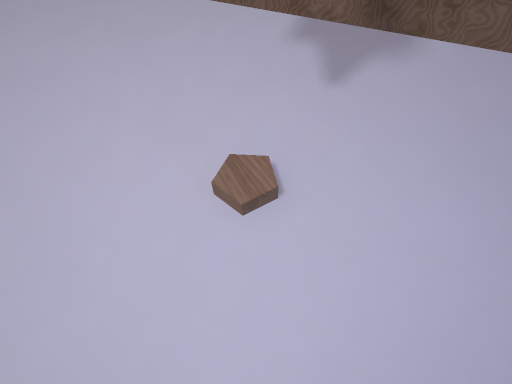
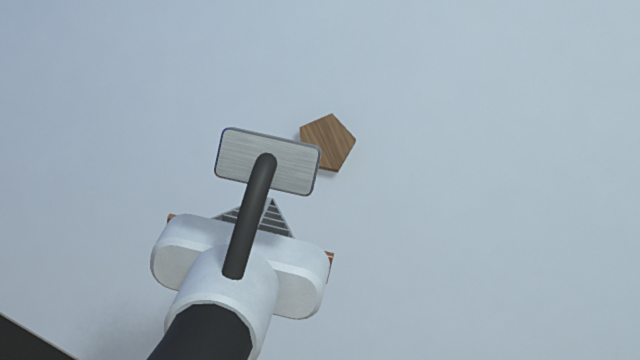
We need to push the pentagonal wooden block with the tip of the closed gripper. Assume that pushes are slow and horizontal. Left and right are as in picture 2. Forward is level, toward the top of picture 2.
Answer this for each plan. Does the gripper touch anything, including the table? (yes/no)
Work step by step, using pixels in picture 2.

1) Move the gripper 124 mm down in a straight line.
Path of the gripper's tip: (267, 203) to (274, 222)
Height above the table: 119 mm to -5 mm
After 117 mm, a finger hits the table at (271, 226).
Answer: yes
